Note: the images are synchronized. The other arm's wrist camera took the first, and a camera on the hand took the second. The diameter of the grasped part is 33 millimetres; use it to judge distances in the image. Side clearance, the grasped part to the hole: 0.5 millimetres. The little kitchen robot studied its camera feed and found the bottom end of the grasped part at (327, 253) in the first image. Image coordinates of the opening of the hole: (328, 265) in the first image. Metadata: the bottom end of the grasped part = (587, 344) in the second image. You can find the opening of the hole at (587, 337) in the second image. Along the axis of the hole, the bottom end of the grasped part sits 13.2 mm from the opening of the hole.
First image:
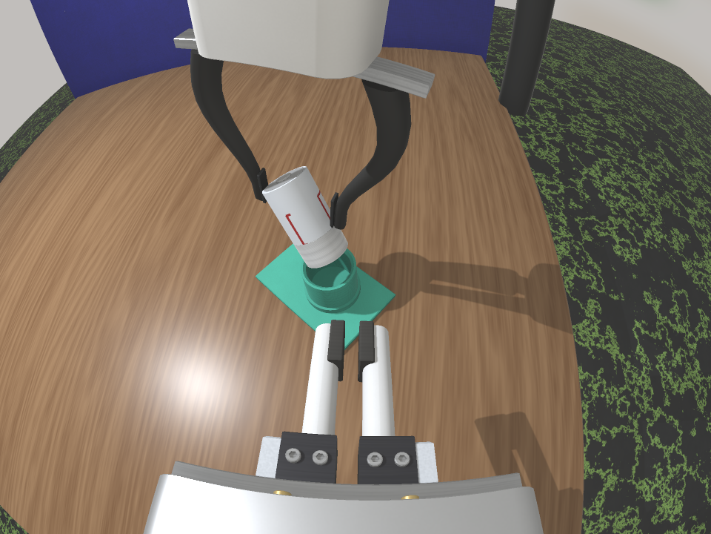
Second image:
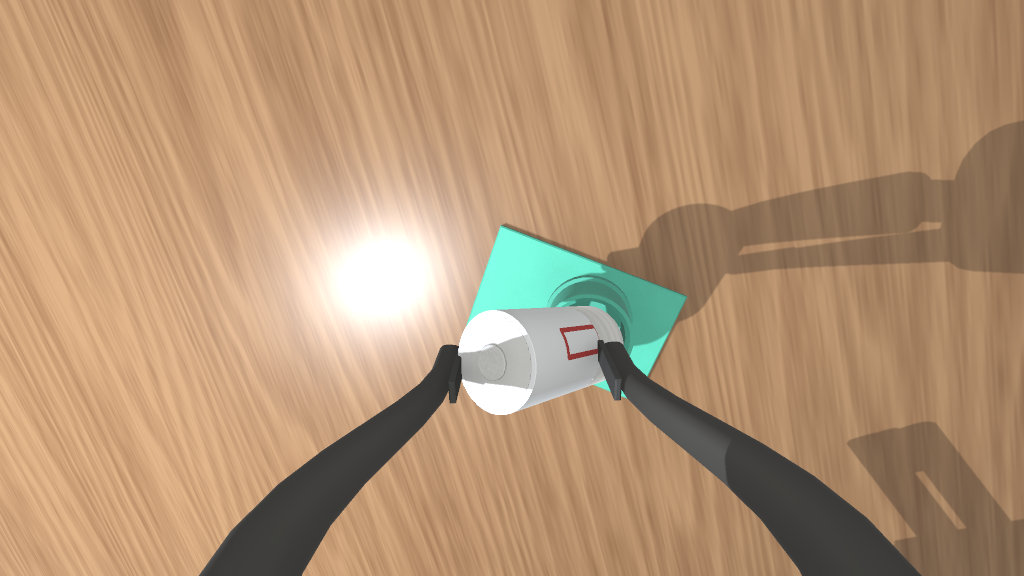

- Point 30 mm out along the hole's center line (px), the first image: (322, 240)
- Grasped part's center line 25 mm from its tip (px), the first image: (310, 224)
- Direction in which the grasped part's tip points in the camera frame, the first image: [0.42, 0.76, 0.49]
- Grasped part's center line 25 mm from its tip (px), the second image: (555, 350)
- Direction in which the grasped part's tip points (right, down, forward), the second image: [0.63, 0.01, 0.78]
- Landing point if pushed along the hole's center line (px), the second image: (587, 333)
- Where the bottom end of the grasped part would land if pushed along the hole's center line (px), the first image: (329, 263)

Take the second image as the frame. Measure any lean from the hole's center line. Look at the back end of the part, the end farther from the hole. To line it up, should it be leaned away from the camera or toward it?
Away

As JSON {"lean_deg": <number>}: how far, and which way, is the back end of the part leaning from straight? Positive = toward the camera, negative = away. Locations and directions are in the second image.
{"lean_deg": 14}

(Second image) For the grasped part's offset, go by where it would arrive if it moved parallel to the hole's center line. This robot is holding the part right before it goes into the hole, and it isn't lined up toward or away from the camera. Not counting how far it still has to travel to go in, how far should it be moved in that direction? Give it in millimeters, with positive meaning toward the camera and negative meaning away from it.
-1.9 mm

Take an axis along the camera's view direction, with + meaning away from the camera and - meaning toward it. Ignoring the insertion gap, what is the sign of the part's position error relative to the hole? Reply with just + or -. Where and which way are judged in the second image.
-

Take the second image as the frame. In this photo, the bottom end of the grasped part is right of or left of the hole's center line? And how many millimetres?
0.1 mm right

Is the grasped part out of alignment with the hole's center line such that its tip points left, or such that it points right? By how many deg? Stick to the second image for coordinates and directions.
29° right

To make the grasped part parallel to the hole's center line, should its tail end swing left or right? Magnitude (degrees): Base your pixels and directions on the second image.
29° right

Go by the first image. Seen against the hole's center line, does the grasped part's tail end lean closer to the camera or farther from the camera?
Farther

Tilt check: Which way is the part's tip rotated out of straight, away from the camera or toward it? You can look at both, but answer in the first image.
The tip is rotated 27° toward the camera.
